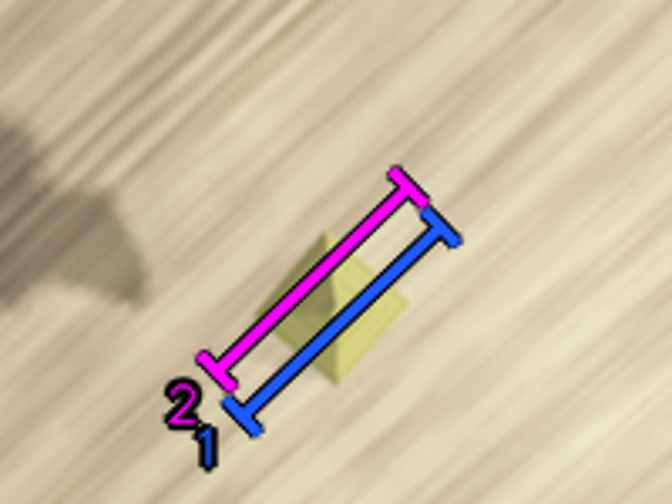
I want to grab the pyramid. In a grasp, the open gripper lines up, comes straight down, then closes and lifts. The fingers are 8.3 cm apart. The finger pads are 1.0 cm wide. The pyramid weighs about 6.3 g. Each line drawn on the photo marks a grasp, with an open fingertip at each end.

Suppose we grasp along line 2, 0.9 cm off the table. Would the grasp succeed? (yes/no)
no
